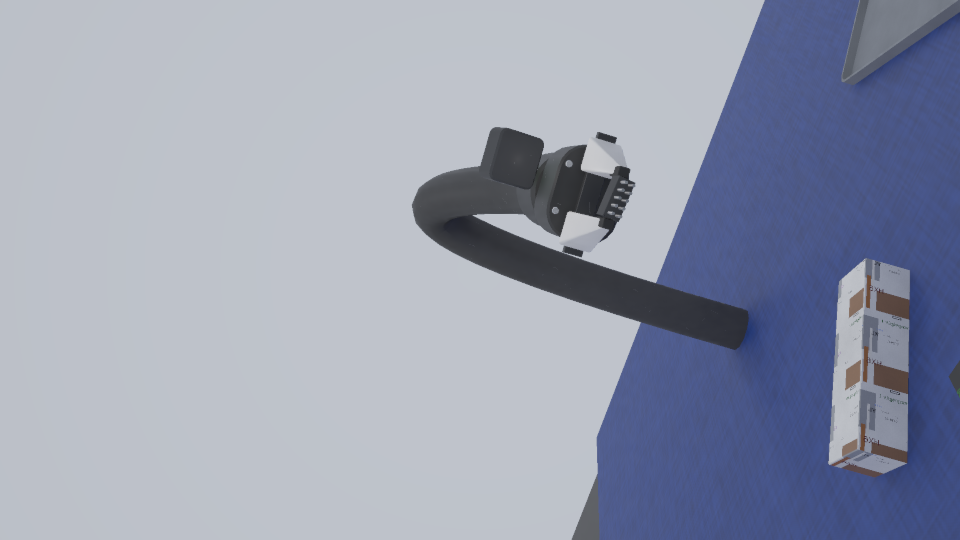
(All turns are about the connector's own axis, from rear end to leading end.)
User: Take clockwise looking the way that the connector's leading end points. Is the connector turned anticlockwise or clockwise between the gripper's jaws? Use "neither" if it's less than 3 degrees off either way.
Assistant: Anticlockwise
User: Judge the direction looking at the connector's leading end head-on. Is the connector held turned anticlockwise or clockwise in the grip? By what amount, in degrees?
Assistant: Clockwise, 7 degrees
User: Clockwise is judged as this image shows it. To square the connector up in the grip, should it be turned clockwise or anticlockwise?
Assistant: Anticlockwise
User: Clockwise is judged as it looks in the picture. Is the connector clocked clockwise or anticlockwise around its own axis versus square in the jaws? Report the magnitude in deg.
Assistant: Clockwise, 7 degrees
